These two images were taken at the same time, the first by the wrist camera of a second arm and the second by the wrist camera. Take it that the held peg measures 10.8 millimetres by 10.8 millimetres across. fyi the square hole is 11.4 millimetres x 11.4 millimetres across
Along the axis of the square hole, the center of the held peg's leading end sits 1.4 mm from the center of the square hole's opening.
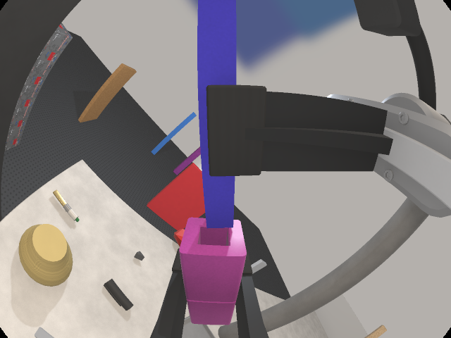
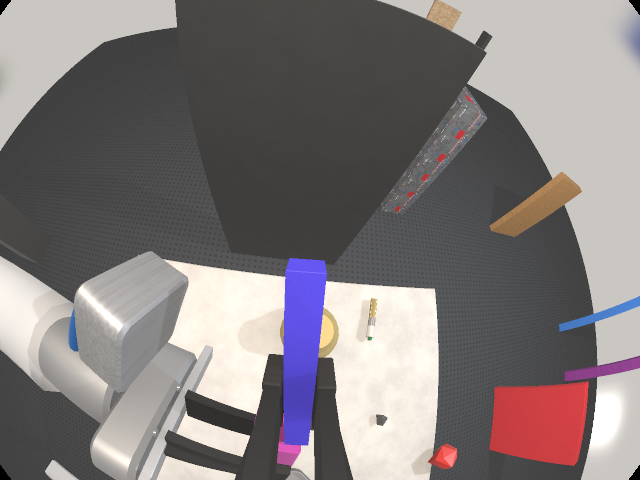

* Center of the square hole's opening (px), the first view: (213, 234)
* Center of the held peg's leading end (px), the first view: (219, 219)
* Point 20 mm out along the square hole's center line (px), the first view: (215, 187)
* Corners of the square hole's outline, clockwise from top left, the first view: (200, 225), (227, 227), (228, 244), (197, 243)
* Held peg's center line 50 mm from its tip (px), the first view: (217, 94)
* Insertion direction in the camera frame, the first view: [-0.07, 0.96, 0.28]
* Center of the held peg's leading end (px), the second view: (296, 436)
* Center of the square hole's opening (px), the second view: (277, 430)
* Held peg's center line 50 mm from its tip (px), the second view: (300, 365)
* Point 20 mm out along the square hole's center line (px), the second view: (284, 411)
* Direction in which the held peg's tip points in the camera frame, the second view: [-0.08, 0.97, 0.23]
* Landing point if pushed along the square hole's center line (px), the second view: (296, 437)
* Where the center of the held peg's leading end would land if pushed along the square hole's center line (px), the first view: (219, 222)
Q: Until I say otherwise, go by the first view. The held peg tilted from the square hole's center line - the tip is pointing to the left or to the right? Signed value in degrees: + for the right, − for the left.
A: 4.1
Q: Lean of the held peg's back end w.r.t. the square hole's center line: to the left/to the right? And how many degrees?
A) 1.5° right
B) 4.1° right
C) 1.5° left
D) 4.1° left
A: D
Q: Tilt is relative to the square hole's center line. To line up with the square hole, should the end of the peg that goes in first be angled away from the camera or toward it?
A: toward
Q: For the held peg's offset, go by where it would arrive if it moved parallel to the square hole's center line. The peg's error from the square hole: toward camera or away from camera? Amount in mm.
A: Away from camera, 9 mm.
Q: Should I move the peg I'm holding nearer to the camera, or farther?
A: I should move it nearer.
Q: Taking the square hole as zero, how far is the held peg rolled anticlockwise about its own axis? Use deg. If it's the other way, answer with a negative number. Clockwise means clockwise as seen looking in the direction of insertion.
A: 1.2
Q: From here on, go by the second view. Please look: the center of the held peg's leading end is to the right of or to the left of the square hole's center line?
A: Right
